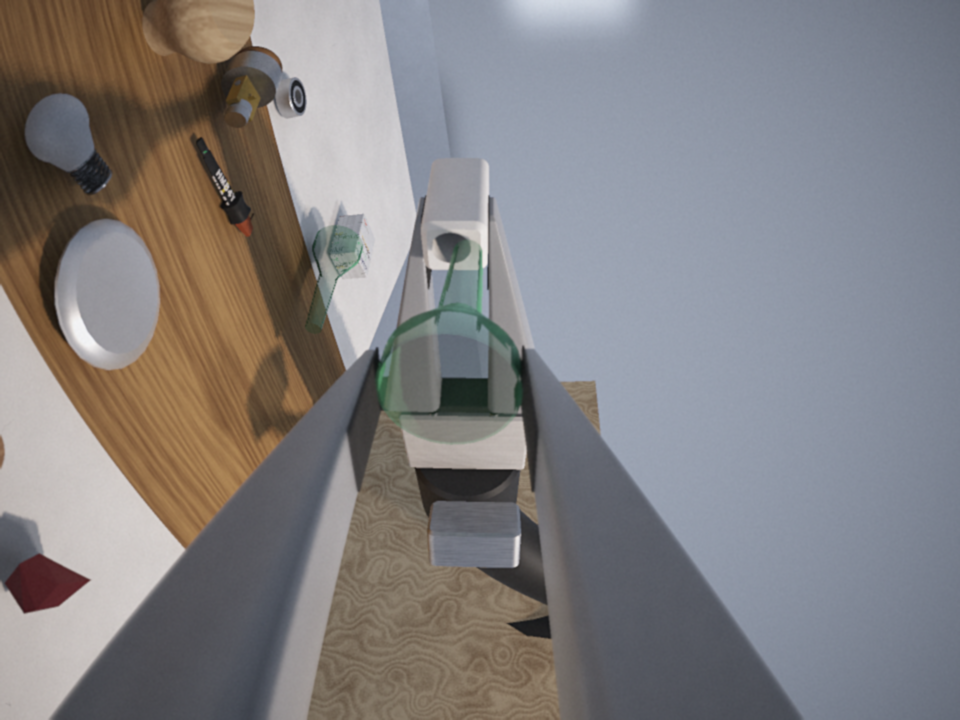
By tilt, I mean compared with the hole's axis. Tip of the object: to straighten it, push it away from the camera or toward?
Toward

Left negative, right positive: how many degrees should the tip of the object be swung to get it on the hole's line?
-3°

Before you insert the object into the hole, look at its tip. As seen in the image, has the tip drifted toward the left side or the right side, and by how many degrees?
The right side, 3 degrees

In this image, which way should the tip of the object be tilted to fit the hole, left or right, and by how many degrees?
Left, 3 degrees

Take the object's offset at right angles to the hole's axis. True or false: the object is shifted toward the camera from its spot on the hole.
True

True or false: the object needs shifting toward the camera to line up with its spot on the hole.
False

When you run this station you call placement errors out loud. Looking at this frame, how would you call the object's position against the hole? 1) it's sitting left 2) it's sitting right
2

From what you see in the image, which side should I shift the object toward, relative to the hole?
The left

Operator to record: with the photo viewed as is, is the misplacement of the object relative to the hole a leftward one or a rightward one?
Rightward
